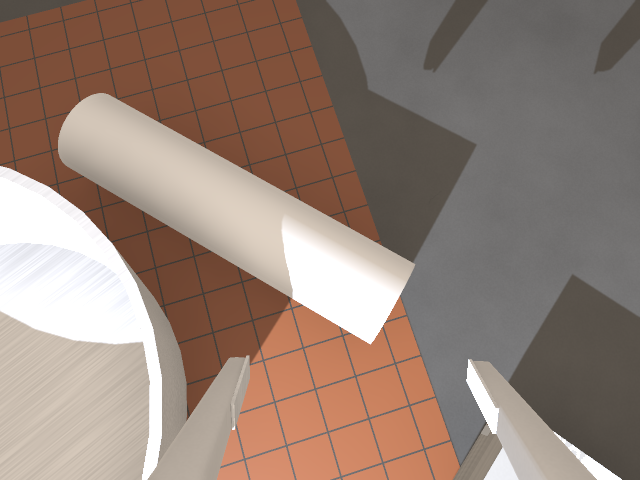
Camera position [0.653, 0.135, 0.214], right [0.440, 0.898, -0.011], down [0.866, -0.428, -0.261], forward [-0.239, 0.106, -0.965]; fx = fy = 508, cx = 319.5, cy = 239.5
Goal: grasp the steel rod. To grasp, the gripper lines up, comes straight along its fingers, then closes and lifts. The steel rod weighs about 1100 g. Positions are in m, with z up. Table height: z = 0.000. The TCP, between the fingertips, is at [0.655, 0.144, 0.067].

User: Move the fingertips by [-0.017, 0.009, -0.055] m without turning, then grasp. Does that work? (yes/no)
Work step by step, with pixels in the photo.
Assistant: Open fingertips: [272, 319] and [427, 322]
Their height above the table: 0.012 m
Way in: clear.
The fingers overlap it by 0.017 m from their tips.
They meet a corner or a slope.
That's too steep for friction to hold.
Answer: no

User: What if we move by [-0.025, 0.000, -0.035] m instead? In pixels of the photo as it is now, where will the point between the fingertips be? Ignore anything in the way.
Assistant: [320, 305]

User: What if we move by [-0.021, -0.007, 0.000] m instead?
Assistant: [303, 312]

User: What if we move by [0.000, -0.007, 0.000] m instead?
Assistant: [336, 379]

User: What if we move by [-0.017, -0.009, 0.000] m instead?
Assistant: [303, 325]
